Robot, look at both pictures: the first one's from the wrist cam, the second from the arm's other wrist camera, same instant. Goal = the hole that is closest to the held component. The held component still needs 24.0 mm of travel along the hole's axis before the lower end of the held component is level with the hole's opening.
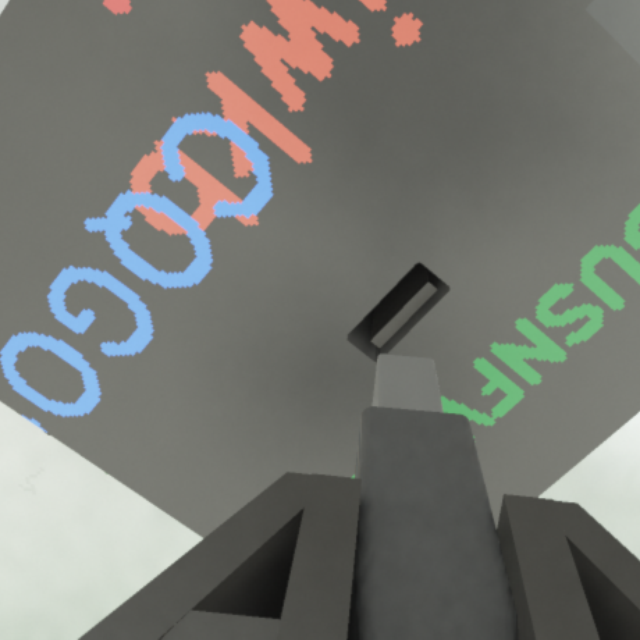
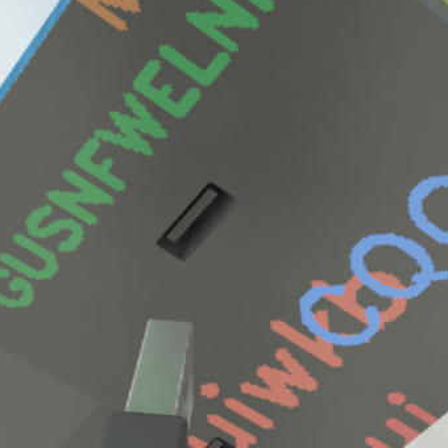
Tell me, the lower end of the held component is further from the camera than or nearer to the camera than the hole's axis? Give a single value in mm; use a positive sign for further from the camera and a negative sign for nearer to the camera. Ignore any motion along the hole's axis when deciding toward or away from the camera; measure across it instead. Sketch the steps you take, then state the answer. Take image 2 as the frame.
Image 2: tip at (171, 361), hole at (196, 222)
Image 1: tip at (397, 422), hole at (397, 313)
Let g be the gap along the axis, d the offset away from image 2's camera, and s the offset to the right in image 2
s ≈ -0.3 mm
In image 2 it looks 14.4 mm out along the axis: 0.56 g + 0.83 d = 14.4
In image 1 it looks 8.8 mm out along the axis: 0.41 g - 0.89 d - 0.17 s = 8.8
Solving: g = 23.9 mm, d = 1.2 mm
=> 1.2
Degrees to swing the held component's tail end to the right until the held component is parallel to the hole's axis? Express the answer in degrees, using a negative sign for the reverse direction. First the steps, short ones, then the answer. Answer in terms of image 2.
Tip at (171, 361)
10 mm back along its center line: (154, 445)
If it were straight, that would be at (158, 440)
The difference has a component of 3.6 px to the left
At about 11.01 px/mm, that's 3.6 / 11.01 = 0.3 mm
Its tail end leans asin(0.3 / 10) = 2° that way, so its tip points to the right
=> 2
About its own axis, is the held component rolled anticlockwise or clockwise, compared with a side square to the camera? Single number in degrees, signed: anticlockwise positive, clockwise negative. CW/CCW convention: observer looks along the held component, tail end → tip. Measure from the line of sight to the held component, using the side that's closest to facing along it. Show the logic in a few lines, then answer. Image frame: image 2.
Across its tip, its midline runs from (150, 359) to (193, 363)
Square to the camera, that would run from (150, 357) to (193, 365)
So it's rolled about 9° anticlockwise
=> 9
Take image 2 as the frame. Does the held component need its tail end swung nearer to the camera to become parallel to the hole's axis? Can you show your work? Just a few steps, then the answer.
Tip at (171, 361)
10 mm back along its center line: (154, 445)
If it were straight, that would be at (158, 440)
The difference has a component of 6.5 px further from the camera
At about 7.74 px/mm, that's 6.5 / 7.74 = 0.8 mm
Its tail end leans asin(0.8 / 10) = 5° that way, so its tip points nearer to the camera
=> yes
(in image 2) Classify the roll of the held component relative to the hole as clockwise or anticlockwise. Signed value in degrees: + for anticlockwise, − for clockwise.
35
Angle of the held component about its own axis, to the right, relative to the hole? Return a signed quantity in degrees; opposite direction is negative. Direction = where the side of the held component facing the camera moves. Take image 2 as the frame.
-35
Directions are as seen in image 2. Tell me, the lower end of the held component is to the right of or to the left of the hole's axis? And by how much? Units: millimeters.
0.3 mm left
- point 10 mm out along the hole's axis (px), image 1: (395, 355)
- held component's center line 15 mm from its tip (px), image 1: (405, 532)
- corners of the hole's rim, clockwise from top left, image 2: (209, 180), (240, 201), (184, 262), (154, 243)
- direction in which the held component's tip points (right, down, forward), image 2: [0.06, -0.52, 0.85]
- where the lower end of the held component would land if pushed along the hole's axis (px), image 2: (193, 230)
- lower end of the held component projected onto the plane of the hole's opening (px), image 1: (402, 304)
